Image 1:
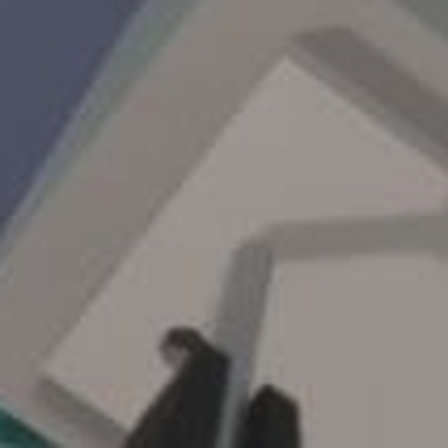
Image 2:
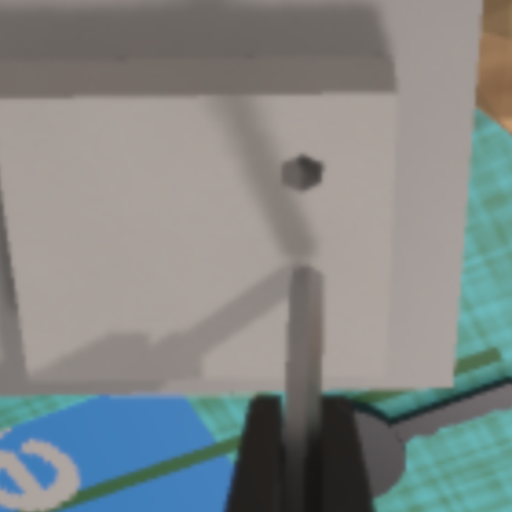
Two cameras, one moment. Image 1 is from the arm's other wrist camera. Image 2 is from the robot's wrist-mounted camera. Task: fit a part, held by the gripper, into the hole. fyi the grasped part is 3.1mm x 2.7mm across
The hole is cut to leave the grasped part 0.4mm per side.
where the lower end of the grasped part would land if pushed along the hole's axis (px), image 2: (306, 265)
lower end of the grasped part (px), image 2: (306, 278)
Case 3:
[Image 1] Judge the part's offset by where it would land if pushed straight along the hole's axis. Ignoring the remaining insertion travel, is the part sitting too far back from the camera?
No.
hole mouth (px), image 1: (182, 348)
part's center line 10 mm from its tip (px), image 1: (240, 319)
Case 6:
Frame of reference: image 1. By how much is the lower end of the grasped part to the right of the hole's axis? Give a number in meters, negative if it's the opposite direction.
0.003
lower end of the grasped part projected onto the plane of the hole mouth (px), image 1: (256, 246)
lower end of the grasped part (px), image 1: (254, 255)
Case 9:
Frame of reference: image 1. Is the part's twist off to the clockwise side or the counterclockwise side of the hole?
clockwise
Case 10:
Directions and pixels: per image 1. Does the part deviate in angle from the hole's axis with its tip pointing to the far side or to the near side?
near side
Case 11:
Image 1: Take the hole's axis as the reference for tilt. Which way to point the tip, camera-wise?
Away from the camera.
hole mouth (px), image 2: (302, 173)
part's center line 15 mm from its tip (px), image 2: (303, 390)
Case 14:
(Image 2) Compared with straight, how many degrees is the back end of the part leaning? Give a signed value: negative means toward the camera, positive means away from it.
-5°
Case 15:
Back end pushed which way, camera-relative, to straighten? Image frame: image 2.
Away from the camera.
